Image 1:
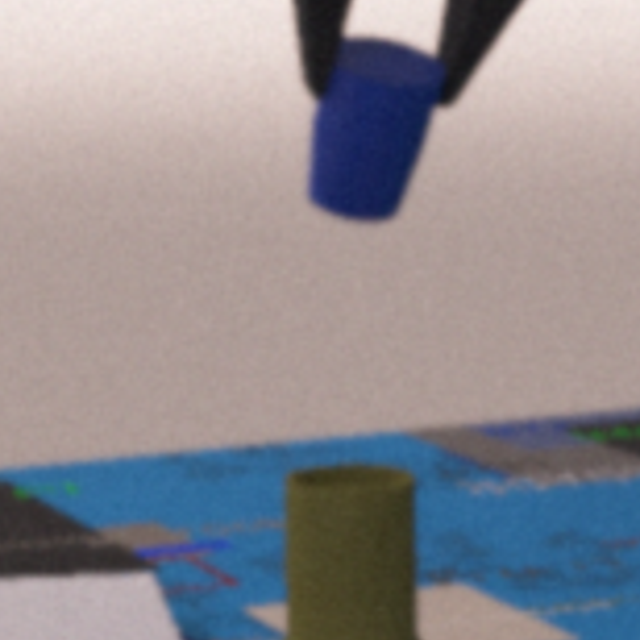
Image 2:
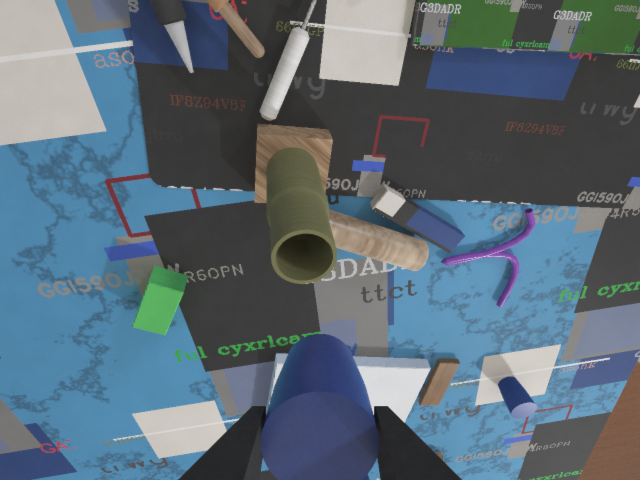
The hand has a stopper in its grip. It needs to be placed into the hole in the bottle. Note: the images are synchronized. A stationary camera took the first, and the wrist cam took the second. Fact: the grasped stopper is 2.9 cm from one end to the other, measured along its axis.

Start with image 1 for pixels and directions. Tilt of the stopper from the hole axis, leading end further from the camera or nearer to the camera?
further
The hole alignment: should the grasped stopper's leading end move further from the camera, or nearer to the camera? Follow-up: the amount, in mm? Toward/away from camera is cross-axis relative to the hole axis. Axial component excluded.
further, 3.4 mm
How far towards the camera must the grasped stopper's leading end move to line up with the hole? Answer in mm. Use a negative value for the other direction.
-3.4
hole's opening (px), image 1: (349, 477)
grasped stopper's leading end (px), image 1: (352, 201)
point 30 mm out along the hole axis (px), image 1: (346, 318)
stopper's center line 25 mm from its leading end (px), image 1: (380, 77)
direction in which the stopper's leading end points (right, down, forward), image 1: [-0.16, 0.90, 0.40]
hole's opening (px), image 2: (304, 257)
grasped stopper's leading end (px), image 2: (320, 364)
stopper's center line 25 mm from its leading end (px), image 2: (320, 431)
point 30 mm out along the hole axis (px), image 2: (312, 314)
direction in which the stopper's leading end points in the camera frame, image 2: [0.00, -0.22, 0.98]
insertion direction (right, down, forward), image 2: [-0.11, -0.54, 0.83]
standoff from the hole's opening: 52.3 mm
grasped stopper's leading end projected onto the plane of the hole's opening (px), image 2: (303, 249)
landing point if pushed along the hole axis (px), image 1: (357, 481)
